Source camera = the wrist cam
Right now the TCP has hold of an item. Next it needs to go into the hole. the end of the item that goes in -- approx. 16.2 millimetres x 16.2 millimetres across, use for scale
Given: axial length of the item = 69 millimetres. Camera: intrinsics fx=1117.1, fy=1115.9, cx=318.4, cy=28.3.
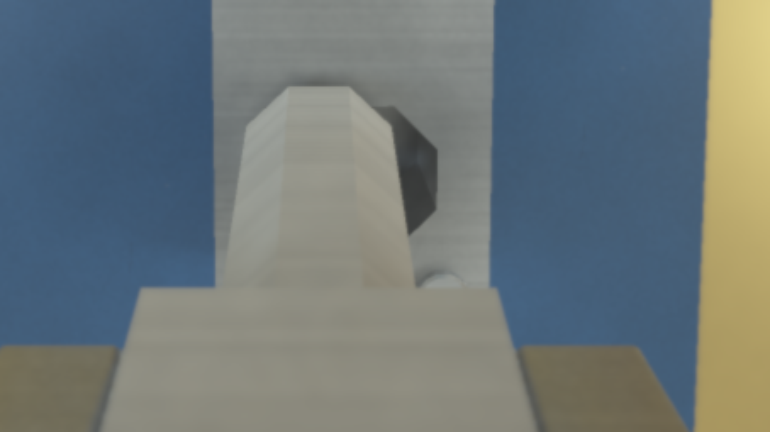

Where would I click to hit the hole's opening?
(362,179)
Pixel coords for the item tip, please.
(318,148)
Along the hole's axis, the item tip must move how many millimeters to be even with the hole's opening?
Hard to tell when looking along the axis: about 0 to 9 mm. A look from the side would settle it.
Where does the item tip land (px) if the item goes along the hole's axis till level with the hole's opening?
(318,145)
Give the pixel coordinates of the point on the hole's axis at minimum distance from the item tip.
(363,183)
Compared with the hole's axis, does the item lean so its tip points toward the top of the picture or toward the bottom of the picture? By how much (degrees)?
12° up
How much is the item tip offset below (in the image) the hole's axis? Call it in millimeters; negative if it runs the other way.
-4.0
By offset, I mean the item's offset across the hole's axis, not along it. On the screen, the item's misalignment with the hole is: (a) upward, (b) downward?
(a) upward
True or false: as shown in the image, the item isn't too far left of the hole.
False
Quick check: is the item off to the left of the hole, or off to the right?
It's off to the left.
